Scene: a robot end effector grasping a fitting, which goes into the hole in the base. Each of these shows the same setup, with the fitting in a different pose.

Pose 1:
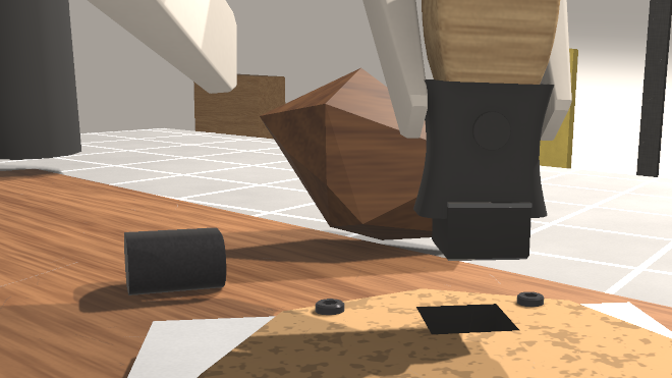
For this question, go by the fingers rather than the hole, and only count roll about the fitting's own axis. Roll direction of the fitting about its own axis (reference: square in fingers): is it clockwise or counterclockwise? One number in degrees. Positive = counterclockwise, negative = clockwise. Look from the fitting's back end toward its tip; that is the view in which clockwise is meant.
-1

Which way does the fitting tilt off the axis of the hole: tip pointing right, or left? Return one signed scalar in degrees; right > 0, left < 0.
0

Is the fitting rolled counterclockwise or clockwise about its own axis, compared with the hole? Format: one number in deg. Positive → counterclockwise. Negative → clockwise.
-1

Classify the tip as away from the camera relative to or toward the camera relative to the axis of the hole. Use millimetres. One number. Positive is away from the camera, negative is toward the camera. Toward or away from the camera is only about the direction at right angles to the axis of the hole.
-7

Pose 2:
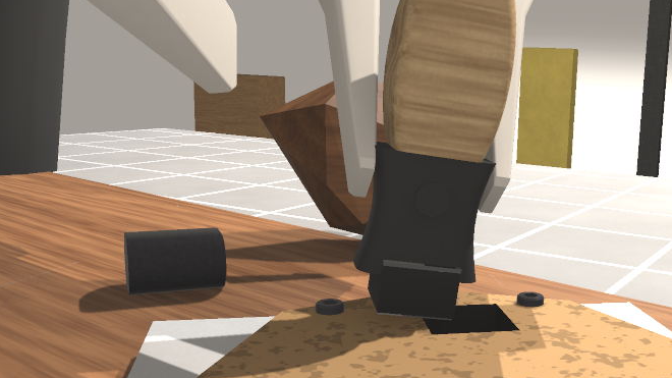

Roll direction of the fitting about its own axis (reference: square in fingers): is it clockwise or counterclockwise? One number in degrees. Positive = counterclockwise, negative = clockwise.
0

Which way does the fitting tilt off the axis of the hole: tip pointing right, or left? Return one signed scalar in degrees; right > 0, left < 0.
-7

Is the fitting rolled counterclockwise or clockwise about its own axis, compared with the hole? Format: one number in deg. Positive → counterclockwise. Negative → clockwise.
0

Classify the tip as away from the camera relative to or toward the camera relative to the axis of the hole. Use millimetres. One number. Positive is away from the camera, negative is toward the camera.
2

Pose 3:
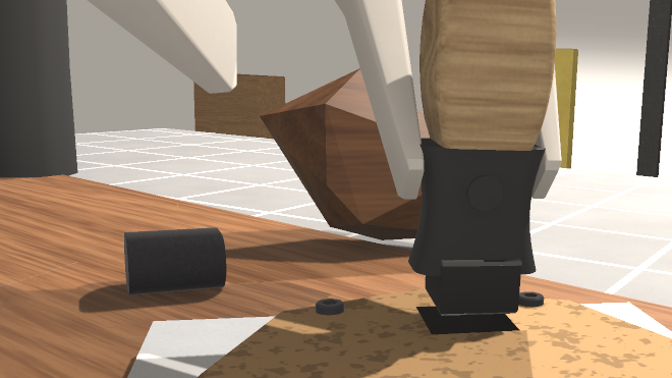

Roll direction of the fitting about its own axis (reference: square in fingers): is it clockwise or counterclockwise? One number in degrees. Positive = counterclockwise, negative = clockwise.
0

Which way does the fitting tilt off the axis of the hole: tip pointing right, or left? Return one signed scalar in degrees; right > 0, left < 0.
-1

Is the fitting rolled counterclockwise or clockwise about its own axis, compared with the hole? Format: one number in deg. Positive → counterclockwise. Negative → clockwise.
0

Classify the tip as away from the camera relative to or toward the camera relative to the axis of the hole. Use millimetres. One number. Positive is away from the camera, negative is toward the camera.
-2
